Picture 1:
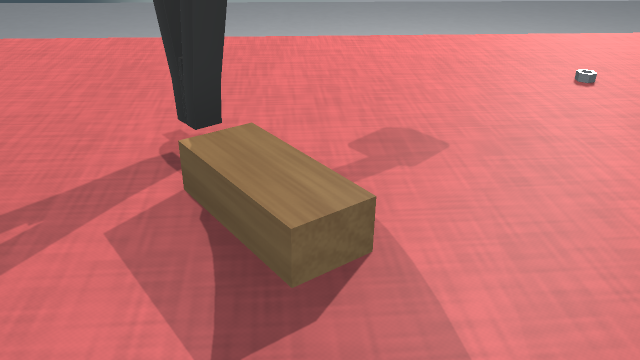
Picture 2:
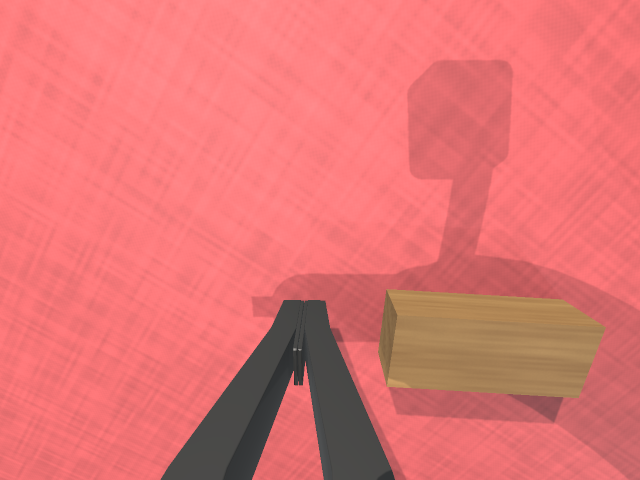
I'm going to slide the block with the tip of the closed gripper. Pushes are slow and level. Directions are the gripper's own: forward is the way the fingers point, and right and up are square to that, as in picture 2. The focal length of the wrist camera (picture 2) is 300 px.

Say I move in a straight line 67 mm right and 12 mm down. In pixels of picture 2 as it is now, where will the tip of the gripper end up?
(443, 337)

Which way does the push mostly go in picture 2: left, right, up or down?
right

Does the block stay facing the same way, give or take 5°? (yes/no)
yes

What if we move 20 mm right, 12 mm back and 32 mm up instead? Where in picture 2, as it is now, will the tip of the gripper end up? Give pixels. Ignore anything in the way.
(349, 262)

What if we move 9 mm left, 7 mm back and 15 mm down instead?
(284, 352)

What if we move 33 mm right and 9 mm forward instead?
(371, 306)

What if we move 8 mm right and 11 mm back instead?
(320, 328)

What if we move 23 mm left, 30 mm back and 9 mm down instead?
(241, 375)

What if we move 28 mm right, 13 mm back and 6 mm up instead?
(368, 320)
